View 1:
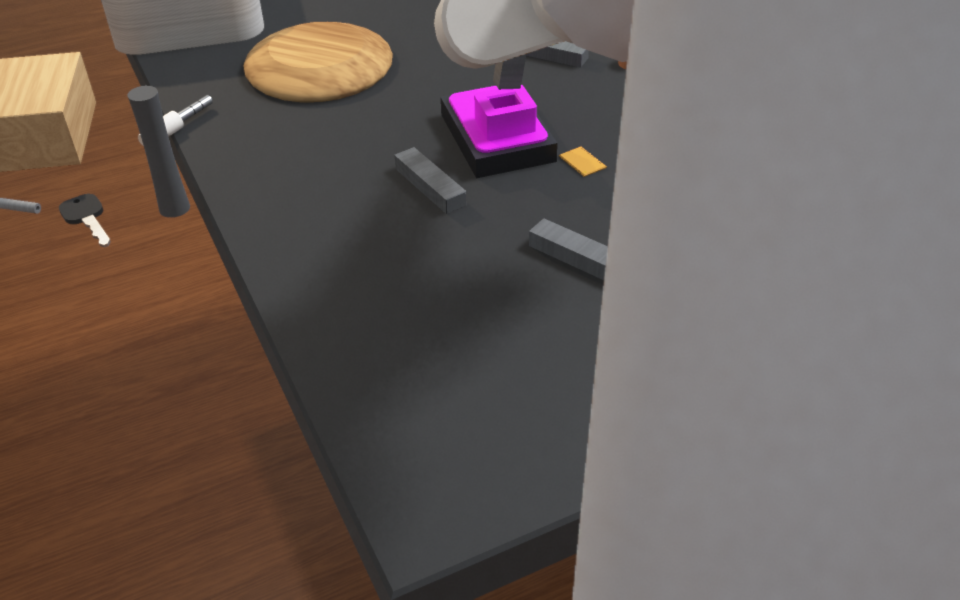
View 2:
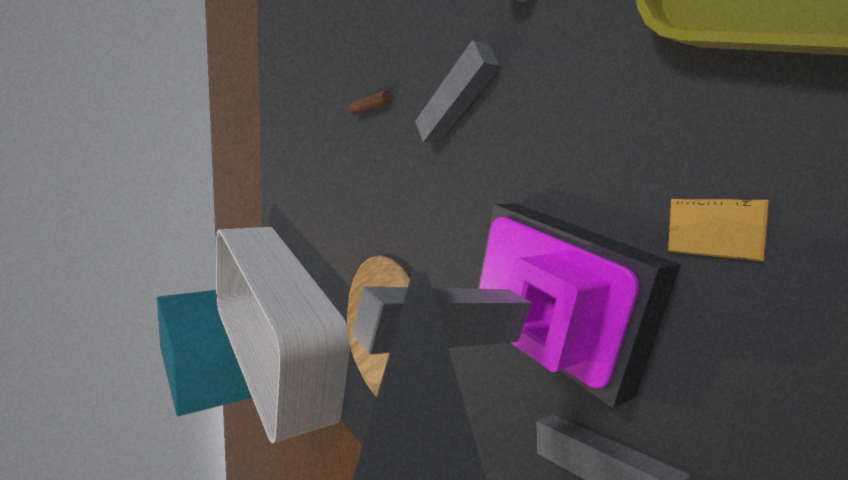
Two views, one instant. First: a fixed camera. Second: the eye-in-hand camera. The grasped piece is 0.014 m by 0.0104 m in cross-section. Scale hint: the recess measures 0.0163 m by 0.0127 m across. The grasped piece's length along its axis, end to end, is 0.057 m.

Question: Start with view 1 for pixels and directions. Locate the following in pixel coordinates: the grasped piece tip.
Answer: (506, 85)
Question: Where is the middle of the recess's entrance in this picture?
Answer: (505, 100)
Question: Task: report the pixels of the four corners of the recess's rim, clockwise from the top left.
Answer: (488, 97), (514, 92), (521, 102), (495, 107)
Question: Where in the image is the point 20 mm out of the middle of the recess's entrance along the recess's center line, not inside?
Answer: (505, 70)
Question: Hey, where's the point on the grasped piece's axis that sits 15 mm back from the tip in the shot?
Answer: (510, 62)
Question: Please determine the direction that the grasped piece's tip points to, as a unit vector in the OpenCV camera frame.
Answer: [-0.13, 0.76, 0.64]
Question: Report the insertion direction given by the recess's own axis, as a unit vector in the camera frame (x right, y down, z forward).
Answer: [0.02, 0.74, 0.67]
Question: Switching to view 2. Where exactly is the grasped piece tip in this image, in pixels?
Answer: (514, 315)
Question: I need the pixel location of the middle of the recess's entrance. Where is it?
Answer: (534, 313)
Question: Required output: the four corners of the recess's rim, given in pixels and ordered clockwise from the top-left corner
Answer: (525, 284), (554, 299), (543, 343), (516, 325)
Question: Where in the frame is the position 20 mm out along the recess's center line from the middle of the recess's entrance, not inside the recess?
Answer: (491, 322)
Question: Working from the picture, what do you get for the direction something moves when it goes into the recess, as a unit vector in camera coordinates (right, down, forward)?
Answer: [0.83, -0.07, 0.55]
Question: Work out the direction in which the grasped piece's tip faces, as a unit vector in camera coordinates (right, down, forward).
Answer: [0.80, 0.07, 0.60]
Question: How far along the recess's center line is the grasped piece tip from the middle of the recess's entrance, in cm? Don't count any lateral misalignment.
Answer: 1.0 cm
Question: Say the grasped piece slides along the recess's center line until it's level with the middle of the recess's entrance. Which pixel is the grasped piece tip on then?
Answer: (534, 310)
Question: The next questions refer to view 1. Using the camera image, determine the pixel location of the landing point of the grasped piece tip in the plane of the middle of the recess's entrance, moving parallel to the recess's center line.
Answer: (506, 99)
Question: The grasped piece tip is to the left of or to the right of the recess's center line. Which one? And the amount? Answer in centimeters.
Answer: Right, 0.1 cm
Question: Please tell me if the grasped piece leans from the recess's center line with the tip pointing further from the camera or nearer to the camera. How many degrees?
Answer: Nearer, 3°
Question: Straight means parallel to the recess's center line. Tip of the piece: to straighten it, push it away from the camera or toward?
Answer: Away
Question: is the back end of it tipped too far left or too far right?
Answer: right
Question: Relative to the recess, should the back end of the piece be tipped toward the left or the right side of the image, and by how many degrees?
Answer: Toward the left side, 9 degrees
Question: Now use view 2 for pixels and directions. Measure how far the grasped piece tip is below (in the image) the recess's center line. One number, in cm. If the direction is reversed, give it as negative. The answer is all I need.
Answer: -0.1
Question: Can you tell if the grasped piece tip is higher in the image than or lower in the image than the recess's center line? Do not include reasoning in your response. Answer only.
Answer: Higher
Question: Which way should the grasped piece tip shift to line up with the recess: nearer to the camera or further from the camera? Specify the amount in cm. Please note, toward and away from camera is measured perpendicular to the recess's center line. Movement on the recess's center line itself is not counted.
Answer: Further, 0.1 cm
